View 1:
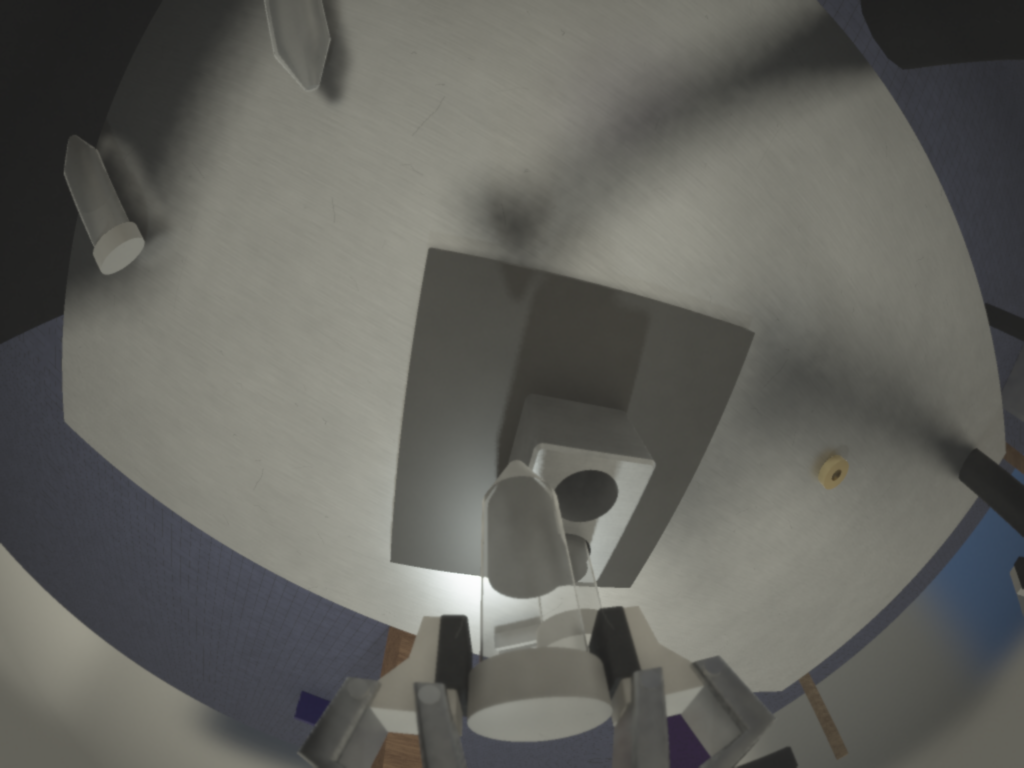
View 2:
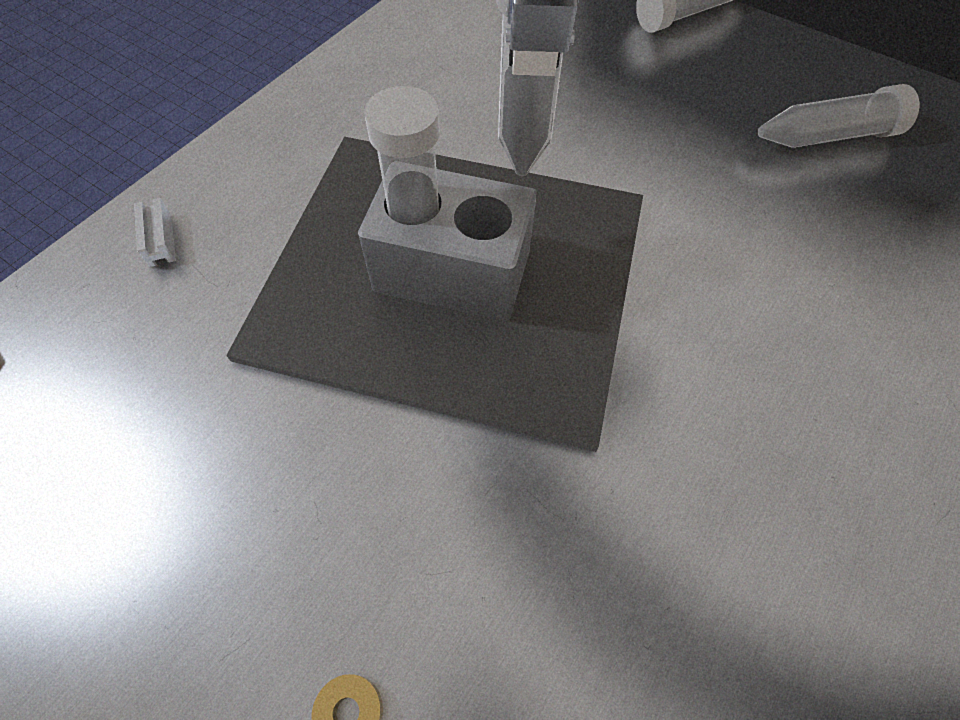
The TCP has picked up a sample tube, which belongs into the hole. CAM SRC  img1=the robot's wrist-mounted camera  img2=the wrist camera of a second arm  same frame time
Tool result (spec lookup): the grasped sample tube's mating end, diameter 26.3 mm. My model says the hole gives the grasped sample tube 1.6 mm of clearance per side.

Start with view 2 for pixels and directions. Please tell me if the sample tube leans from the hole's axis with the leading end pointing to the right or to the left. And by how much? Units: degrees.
0°

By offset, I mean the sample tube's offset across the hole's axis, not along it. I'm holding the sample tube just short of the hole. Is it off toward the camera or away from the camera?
It's off away from the camera.

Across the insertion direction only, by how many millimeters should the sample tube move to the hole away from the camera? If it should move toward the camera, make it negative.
-30.5 mm

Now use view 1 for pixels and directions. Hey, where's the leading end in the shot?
(516, 467)

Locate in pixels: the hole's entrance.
(585, 497)

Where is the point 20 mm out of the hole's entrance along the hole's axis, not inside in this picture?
(594, 528)

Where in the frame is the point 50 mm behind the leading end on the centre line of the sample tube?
(525, 562)

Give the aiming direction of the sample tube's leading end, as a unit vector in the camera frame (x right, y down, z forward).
[-0.04, -0.40, 0.91]

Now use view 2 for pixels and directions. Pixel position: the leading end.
(521, 171)

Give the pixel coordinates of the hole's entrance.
(483, 217)

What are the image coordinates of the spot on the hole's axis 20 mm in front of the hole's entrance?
(483, 188)

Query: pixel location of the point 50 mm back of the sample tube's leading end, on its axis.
(528, 87)

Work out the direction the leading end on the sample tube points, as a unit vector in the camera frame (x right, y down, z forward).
[0.00, 0.48, 0.87]

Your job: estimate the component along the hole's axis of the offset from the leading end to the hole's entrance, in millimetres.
2.5 mm

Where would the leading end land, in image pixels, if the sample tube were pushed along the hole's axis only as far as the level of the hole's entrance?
(521, 175)

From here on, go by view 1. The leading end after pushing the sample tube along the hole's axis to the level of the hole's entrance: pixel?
(516, 463)

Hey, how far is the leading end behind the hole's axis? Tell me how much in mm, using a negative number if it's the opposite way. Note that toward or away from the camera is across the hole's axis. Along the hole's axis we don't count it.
-25.2

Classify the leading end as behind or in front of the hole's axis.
In front

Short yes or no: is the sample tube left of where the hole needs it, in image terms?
Yes

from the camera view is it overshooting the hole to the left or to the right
to the left
